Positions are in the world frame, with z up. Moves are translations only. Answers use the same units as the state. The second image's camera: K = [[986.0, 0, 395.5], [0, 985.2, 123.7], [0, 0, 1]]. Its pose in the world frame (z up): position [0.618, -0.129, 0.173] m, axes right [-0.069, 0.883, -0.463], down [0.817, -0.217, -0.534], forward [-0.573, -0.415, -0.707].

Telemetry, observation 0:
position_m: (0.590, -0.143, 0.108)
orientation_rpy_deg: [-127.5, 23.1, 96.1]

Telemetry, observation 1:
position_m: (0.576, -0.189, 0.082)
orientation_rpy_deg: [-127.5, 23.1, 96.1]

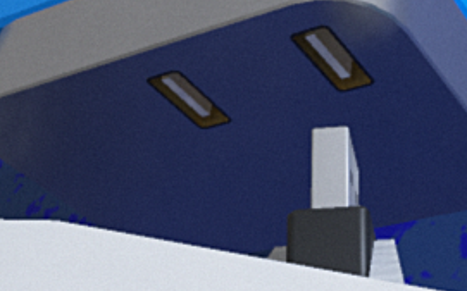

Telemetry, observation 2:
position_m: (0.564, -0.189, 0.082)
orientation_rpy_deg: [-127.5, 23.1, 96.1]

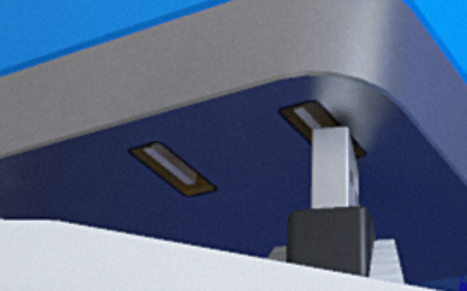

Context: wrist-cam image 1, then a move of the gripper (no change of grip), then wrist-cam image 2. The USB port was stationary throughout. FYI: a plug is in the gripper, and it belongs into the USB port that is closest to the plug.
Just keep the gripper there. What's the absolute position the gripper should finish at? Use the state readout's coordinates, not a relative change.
(0.564, -0.189, 0.082)
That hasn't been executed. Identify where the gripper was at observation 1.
(0.576, -0.189, 0.082)
